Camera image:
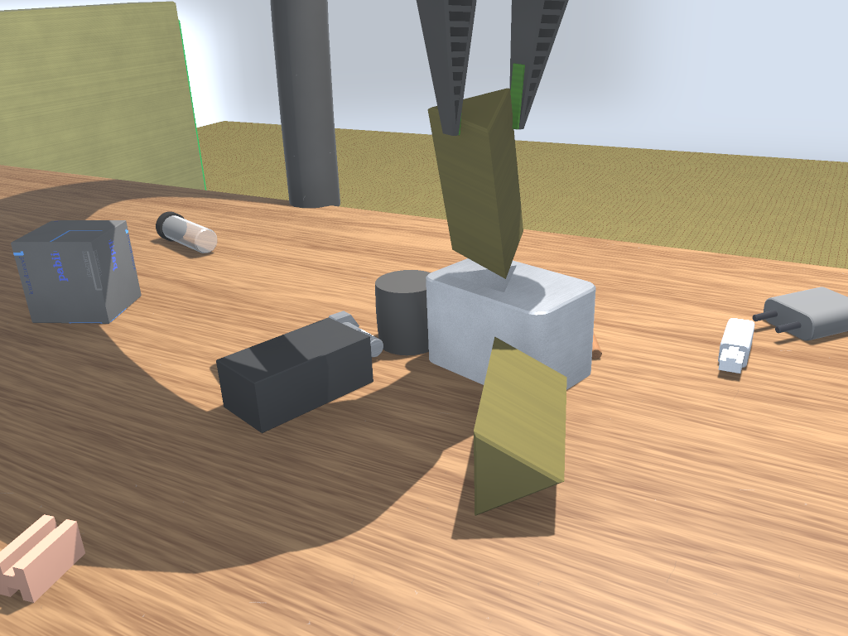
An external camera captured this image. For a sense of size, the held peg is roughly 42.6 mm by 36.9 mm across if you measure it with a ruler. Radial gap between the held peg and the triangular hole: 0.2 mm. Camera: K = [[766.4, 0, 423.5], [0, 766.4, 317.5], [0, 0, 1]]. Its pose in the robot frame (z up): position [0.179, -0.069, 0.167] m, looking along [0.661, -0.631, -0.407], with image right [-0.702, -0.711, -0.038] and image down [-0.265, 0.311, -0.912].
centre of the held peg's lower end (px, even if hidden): (493, 254)
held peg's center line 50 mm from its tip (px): (484, 179)
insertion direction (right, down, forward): [0.04, 0.91, 0.41]
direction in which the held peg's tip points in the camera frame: [0.16, 0.72, 0.67]
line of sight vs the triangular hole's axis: 69°
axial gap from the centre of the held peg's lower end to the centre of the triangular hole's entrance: 12.6 mm
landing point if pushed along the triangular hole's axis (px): (493, 275)
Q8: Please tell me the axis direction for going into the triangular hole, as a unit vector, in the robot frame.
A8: [0.00, 0.00, -1.00]
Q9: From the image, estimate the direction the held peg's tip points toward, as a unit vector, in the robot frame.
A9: [0.14, -0.32, -0.94]
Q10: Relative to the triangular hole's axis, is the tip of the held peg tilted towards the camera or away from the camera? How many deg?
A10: away, 19°
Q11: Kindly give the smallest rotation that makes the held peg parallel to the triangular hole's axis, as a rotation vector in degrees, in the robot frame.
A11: [18, 8, 0]
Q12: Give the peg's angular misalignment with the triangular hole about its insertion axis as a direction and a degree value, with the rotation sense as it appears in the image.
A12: clockwise 5 deg
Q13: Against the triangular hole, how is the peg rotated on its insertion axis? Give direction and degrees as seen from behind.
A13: Clockwise 5°
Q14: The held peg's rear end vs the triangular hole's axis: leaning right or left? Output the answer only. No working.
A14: left
